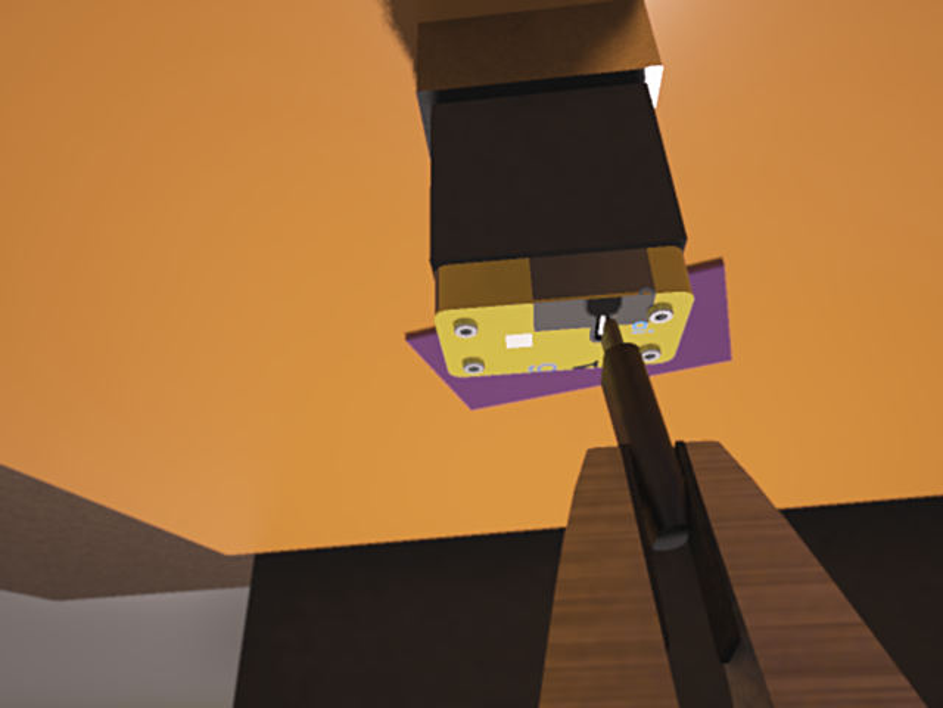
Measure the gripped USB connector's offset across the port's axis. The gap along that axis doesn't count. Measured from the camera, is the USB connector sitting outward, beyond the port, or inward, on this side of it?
Inward
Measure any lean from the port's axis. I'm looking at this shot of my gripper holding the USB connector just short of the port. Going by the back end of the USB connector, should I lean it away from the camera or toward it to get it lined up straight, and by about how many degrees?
Away from the camera, 4°
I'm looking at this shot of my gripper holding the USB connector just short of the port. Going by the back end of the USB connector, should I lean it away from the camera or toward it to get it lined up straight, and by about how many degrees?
Away from the camera, 4°
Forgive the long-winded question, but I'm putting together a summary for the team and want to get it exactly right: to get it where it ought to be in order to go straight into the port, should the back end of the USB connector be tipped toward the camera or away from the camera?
Away
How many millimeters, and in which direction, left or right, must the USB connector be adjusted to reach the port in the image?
1.0 mm, left
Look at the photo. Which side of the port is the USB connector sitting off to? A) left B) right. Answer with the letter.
B
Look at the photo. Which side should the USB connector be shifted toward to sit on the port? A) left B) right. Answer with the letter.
A
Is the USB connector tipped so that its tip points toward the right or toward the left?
Its tip points toward the left.
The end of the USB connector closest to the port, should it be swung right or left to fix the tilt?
It should be swung right.
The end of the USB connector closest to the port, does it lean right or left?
It leans left.
